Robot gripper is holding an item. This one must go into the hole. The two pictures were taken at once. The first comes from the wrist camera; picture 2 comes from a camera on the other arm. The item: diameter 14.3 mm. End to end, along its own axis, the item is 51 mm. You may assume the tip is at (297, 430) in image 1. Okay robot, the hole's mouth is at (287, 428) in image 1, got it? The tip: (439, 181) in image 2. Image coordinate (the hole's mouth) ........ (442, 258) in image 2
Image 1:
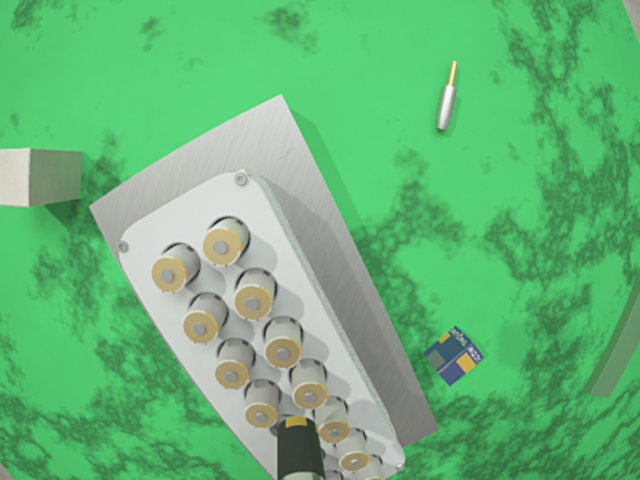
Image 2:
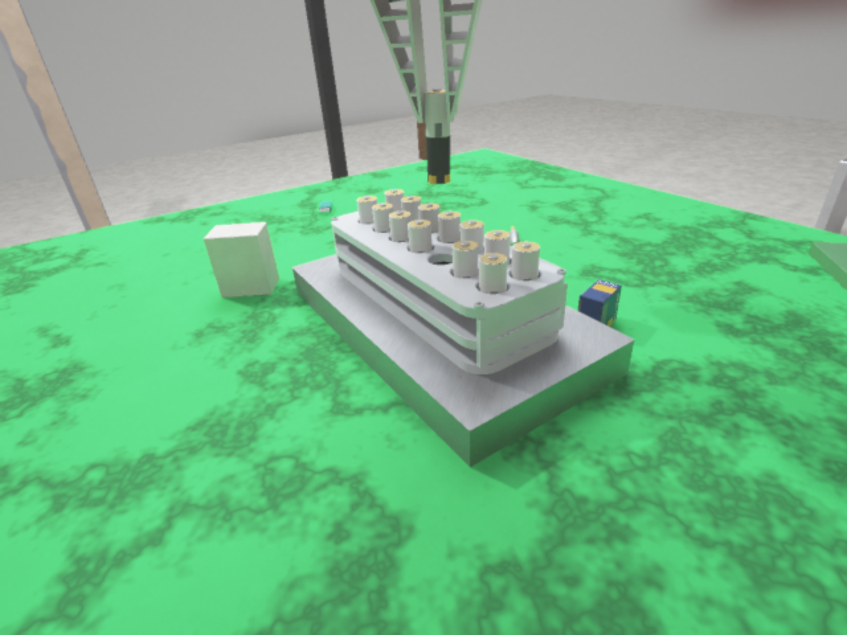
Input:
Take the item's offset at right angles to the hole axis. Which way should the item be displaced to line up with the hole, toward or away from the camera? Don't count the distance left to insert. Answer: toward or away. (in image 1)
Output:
away
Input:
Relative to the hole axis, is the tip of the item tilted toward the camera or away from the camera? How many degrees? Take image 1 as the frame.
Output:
0°
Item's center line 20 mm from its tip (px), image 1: (300, 471)
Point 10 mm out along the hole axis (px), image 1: (287, 442)
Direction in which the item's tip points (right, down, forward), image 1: [-0.10, -0.18, 0.98]
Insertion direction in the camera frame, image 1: [-0.08, -0.19, 0.98]
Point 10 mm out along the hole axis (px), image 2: (441, 242)
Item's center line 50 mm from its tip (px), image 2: (436, 91)
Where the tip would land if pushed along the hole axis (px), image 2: (441, 238)
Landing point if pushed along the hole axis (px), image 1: (295, 375)
